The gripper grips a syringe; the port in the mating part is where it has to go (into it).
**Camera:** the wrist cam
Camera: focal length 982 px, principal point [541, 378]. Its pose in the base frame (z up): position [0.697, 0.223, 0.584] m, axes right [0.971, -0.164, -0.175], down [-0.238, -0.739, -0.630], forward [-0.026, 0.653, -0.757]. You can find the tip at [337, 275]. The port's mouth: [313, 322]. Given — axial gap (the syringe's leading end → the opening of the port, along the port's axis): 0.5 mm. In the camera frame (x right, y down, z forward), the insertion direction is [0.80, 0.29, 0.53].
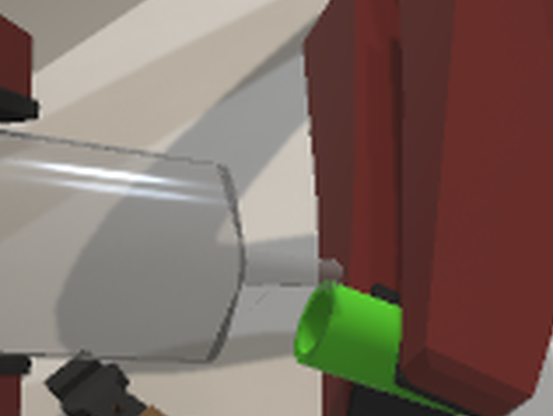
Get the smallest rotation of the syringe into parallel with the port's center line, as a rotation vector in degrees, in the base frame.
[-8, 10, -8]

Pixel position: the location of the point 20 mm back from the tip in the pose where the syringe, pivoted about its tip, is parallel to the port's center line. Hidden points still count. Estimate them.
[148, 202]

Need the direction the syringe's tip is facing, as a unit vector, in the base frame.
[0.79, 0.20, -0.58]

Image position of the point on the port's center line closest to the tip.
[309, 320]

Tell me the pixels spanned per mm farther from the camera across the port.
3.0

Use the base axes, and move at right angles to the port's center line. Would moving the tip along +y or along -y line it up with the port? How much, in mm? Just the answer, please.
0.9 mm -y

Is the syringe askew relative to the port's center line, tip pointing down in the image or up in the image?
Up

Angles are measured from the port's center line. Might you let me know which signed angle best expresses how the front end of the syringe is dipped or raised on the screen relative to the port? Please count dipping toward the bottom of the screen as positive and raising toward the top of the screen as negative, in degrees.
-15°

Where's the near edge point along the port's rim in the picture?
[323, 326]

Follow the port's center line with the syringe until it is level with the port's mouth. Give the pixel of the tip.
[341, 276]

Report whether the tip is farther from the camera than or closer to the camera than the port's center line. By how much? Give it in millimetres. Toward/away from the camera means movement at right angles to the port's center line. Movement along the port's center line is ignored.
3.6 mm closer

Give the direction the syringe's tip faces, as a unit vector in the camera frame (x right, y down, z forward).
[0.83, 0.03, 0.55]

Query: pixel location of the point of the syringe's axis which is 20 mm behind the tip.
[138, 256]

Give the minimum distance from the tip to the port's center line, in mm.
6.7
